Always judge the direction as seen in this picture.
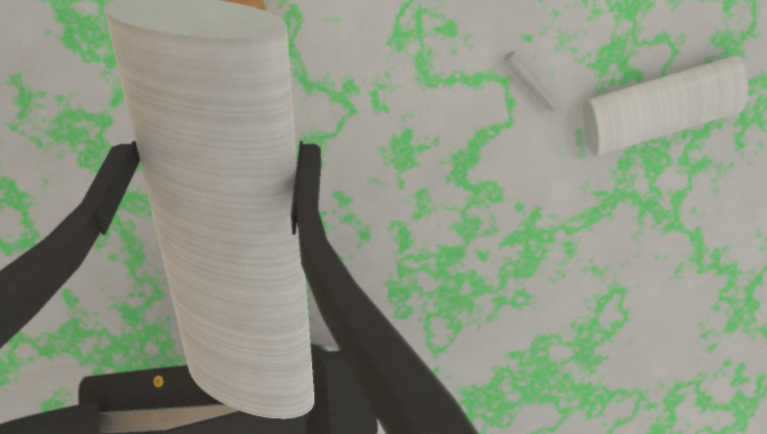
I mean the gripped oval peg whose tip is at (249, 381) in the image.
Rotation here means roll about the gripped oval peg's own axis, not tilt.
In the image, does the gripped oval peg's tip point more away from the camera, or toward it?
Away
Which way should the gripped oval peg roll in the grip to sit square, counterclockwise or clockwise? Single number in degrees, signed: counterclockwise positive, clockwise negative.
26
